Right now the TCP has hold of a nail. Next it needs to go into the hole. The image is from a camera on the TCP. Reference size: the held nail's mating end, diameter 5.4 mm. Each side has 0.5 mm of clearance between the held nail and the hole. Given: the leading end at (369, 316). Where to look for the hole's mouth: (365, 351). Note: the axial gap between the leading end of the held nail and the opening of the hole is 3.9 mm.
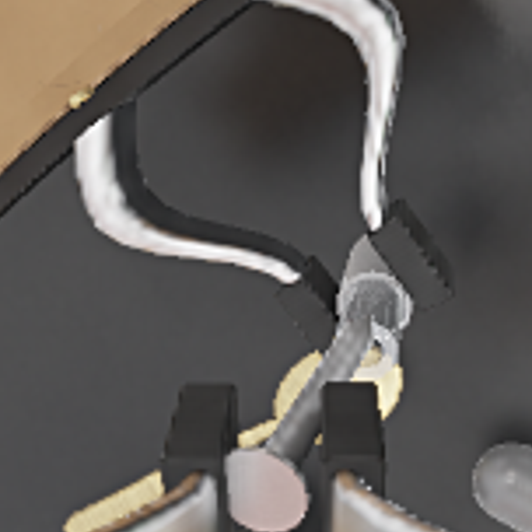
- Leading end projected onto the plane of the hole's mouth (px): (371, 307)
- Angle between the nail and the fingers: 17°
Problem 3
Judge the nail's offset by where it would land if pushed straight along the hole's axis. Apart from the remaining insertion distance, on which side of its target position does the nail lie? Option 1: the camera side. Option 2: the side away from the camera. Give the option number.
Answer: 1
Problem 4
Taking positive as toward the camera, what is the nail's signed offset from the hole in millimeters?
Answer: +8.6 mm
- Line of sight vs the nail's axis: 28°
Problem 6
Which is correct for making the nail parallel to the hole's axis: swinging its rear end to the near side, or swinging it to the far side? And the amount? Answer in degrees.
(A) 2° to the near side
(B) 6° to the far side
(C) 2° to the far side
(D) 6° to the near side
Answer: A
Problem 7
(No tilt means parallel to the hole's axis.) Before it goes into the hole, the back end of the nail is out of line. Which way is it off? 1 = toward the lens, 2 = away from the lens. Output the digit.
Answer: 2
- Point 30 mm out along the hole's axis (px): (347, 442)
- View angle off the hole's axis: 27°
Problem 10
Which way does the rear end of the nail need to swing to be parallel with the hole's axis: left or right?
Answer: Right
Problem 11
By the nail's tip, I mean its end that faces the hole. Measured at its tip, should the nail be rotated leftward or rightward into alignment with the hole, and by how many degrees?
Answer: Leftward, 10°
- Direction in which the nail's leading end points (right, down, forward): [0.29, -0.52, 0.80]
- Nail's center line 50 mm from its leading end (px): (266, 482)
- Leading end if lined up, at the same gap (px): (363, 361)
